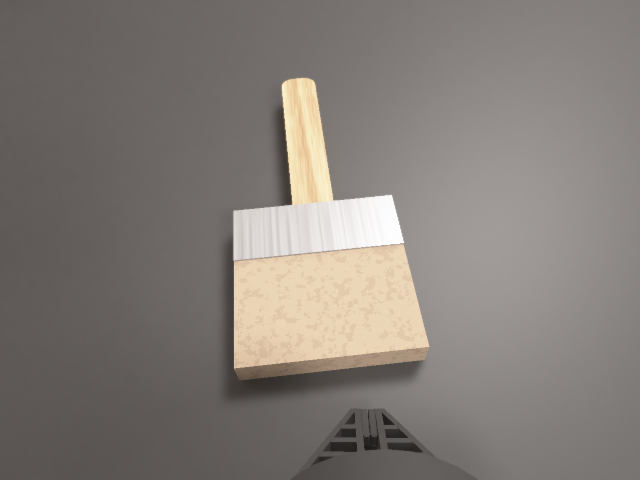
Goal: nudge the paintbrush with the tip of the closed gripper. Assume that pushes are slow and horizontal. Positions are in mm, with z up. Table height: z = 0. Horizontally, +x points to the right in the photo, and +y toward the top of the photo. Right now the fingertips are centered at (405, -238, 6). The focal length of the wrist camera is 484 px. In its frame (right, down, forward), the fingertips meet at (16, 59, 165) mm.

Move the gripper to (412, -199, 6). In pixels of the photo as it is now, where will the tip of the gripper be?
(378, 312)

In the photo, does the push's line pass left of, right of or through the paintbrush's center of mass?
Right of it

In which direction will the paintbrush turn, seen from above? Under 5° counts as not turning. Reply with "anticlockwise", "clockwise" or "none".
anticlockwise

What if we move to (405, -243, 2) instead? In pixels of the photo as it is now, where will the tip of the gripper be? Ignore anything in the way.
(368, 433)
